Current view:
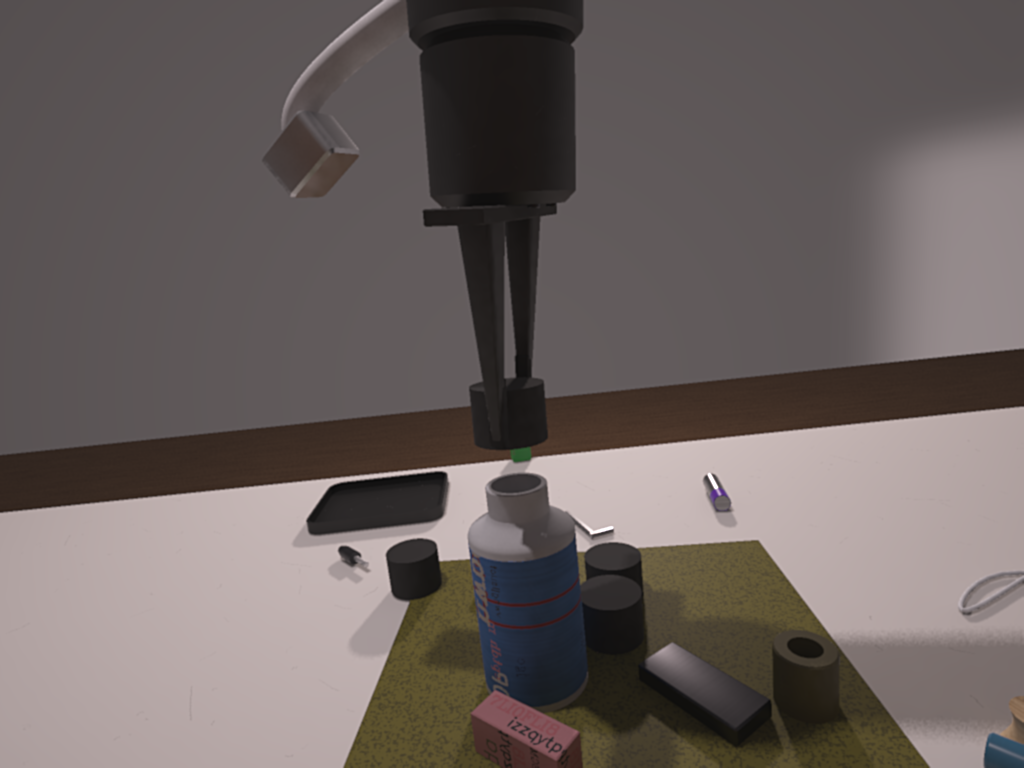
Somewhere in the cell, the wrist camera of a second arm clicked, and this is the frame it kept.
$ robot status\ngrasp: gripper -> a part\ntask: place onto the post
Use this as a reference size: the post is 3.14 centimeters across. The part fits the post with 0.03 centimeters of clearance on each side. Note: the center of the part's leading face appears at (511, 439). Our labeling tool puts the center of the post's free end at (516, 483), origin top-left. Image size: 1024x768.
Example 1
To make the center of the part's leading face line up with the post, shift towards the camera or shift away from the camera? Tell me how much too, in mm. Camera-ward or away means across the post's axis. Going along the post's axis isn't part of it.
away, 2 mm
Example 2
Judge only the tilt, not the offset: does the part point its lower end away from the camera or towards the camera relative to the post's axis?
towards
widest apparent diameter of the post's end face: 60 px
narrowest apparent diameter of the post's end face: 22 px
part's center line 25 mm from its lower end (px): (506, 389)
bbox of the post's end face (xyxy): [486, 472, 545, 495]
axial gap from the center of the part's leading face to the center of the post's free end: 23 mm
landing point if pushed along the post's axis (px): (516, 484)
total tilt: 2 degrees
